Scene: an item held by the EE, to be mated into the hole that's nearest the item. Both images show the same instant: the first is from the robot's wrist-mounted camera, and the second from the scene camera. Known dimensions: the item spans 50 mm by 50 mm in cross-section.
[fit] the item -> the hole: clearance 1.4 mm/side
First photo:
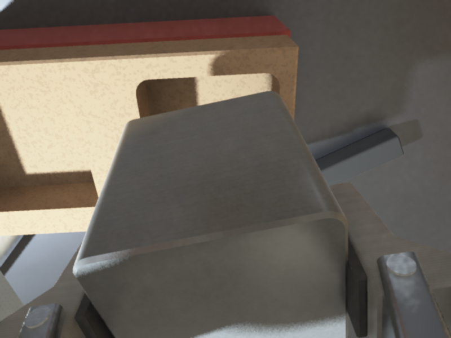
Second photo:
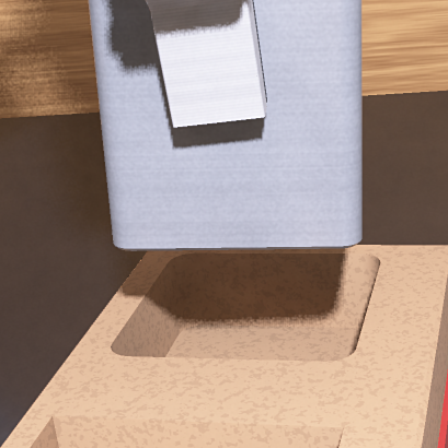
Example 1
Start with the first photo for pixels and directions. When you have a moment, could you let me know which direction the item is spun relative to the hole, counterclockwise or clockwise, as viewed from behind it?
Counterclockwise
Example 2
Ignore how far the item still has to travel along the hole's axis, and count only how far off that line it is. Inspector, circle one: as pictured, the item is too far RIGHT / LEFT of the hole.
Right
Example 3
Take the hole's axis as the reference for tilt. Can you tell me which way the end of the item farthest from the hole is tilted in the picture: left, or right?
Right
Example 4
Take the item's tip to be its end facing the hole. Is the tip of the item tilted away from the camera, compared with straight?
No
